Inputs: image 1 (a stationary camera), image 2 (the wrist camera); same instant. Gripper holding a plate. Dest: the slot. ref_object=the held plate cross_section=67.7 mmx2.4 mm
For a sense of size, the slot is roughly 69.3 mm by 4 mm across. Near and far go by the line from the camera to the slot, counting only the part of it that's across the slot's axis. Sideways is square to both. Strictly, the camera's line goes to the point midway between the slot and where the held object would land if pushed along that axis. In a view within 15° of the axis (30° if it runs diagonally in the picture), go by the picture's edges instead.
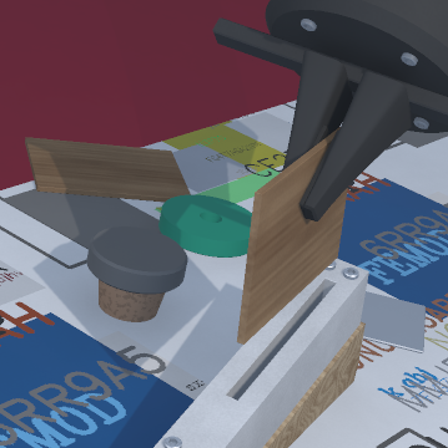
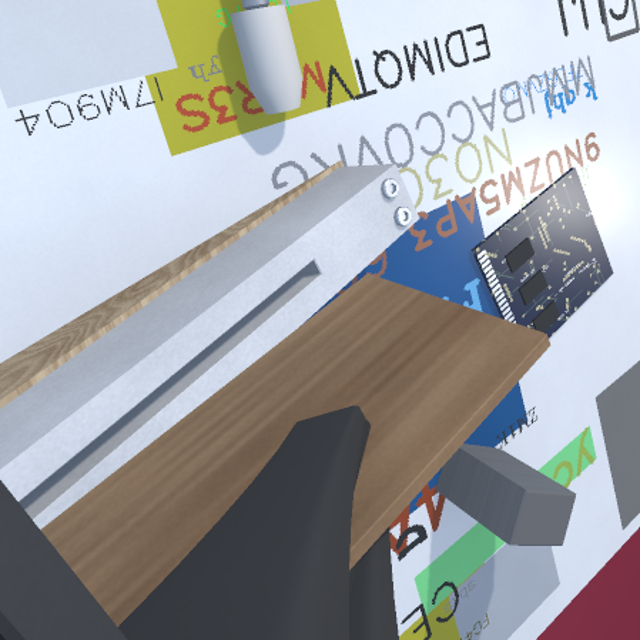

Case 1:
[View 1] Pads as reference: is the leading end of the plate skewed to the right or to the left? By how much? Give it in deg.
right, 4°
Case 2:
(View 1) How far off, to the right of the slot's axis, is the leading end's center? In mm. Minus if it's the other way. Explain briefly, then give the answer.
Leading end at (289, 298), slot at (283, 335)
Gap along the axis ≈ 15.1 mm
Pushed straight in, it lands at (284, 334)
Its miss has a component of 0.7 px to the right
Scale that way ≈ 3.14 px/mm
Offset = 0.7 / 3.14 = 0.2 mm
Answer: 0.2
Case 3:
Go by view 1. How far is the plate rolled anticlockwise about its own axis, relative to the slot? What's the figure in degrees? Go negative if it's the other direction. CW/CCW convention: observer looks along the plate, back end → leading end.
0
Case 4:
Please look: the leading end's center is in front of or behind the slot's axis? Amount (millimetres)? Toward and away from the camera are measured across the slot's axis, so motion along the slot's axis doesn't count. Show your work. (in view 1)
View 1: leading end at (289, 298), slot at (283, 335)
View 2: leading end at (229, 388), slot at (190, 373)
Let g be the gap along the axis, d the offset away from view 1's camera, and s the offset to the right in view 1
s ≈ 0.2 mm
In view 1 it looks 11.9 mm out along the axis: 0.76 g + 0.64 d = 11.9
In view 2 it looks 0.5 mm across the axis (down is positive): 0.98 d - 0.19 s = 0.5
Solving: g = 15.2 mm, d = 0.5 mm
Answer: behind, 0.5 mm
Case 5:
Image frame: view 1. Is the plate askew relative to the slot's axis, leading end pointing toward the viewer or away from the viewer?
toward
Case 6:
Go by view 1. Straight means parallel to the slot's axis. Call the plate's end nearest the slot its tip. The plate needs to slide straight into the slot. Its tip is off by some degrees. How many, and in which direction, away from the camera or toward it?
9 degrees, toward the camera.
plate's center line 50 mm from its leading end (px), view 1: (308, 155)
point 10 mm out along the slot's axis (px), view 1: (287, 311)
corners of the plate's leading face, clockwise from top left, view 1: (237, 341), (330, 256), (337, 258), (244, 344)
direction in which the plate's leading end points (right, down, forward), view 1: [-0.08, 0.92, 0.38]
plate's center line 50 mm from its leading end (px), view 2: (396, 504)
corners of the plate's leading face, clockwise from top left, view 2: (31, 535), (365, 274), (369, 283), (40, 546)
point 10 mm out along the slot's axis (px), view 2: (217, 381)
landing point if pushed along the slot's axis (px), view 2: (188, 375)
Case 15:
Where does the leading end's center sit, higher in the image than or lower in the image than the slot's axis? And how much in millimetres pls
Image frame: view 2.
lower, 0.6 mm
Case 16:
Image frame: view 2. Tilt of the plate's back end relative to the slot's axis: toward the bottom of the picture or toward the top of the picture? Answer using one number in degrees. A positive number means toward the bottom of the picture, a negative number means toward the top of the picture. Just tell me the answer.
9
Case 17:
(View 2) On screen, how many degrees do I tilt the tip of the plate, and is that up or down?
9°, down
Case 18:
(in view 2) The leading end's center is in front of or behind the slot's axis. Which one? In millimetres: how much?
in front, 0.3 mm
